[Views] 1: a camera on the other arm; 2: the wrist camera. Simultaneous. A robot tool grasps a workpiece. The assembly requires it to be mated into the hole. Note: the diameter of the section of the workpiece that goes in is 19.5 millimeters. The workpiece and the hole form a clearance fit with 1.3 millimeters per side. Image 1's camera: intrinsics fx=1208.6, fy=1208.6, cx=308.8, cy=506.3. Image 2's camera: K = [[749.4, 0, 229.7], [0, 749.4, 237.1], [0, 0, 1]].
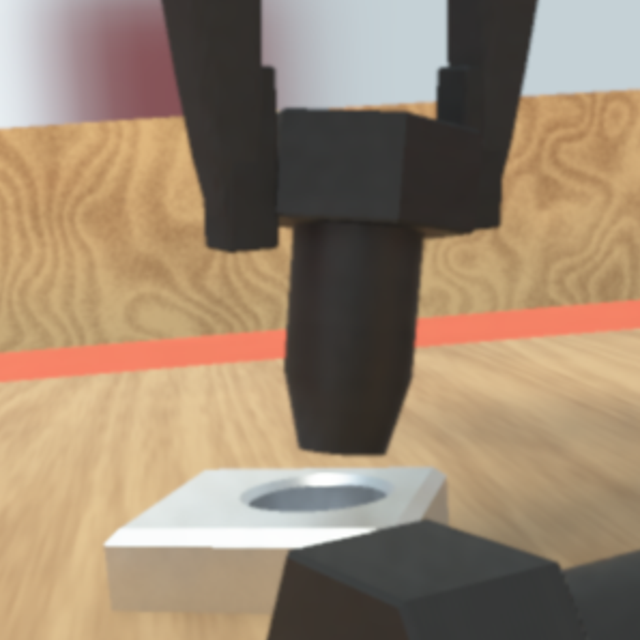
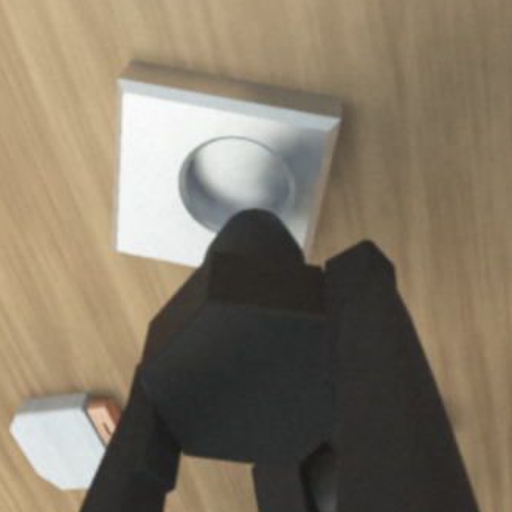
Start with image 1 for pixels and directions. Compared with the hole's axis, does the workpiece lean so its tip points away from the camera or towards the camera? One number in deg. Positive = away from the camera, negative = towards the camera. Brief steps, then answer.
If it were straight, the workpiece would be seen about 78° from end-on
It's seen about 84° from end-on
Its rear end leans 84 - 78 = 6° away from the camera, so its tip points towards the camera
Answer: -6

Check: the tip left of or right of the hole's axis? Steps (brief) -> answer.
Tip at (342,450), hole at (317,492)
Gap along the axis ≈ 7.8 mm
Pushed straight in, it lands at (345,500)
Its miss has a component of 27.6 px right
Scale that way ≈ 6.42 px/mm
Offset = 27.6 / 6.42 = 4.3 mm
Answer: Right

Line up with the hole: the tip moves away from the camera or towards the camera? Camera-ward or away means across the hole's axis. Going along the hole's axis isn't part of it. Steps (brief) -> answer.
Image 1: tip at (342,450), hole at (317,492)
Image 2: tip at (254,237), hole at (235,189)
Let g be the gap along the axis, d the offset away from image 1's camera, and s the offset to the right in image 1
s ≈ 4.3 mm
In image 1 it looks 6.0 mm out along the axis: 0.97 g + 0.23 d = 6.0
In image 2 it looks 8.2 mm out along the axis: 0.53 g - 0.79 d - 0.31 s = 8.2
Solving: g = 7.8 mm, d = -6.8 mm
Answer: Away

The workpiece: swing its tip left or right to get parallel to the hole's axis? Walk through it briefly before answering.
Tip at (342,450)
30 mm back along its center line: (357,249)
If it were straight, that would be at (329,248)
The difference has a component of 28.1 px right
At about 6.83 px/mm, that's 28.1 / 6.83 = 4.1 mm
Its rear end leans asin(4.1 / 30) = 8° that way, so its tip points left
Answer: Right
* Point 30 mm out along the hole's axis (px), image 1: (303,301)
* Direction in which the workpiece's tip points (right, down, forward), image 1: [-0.07, 0.99, 0.16]
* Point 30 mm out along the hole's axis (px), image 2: (208,277)
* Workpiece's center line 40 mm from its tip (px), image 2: (252,360)
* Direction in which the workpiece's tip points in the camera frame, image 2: [0.04, -0.48, 0.88]
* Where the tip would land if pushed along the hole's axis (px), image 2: (259,217)

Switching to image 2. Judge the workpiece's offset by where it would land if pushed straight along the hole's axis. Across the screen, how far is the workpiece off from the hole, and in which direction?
6.3 mm to the right

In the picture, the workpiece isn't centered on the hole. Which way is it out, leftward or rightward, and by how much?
Rightward, 6.3 mm
